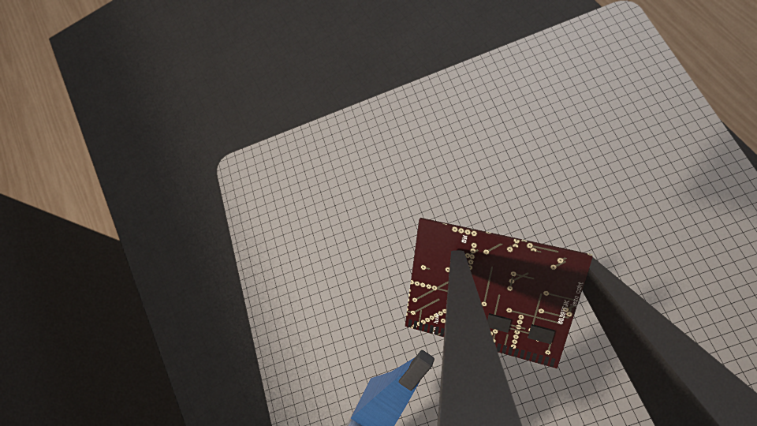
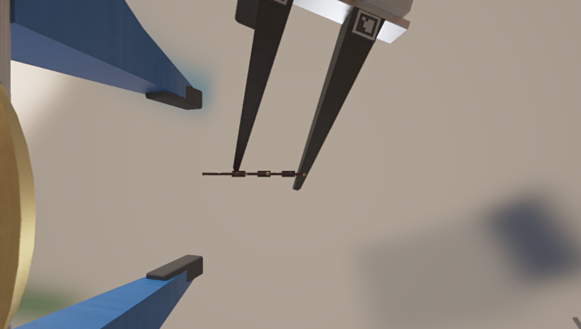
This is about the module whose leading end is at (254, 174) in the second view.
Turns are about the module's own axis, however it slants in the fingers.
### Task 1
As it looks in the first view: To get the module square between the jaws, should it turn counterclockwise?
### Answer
Yes
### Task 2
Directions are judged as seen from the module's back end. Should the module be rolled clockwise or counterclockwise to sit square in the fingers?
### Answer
Counterclockwise
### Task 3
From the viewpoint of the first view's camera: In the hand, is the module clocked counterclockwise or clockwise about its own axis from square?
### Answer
Clockwise
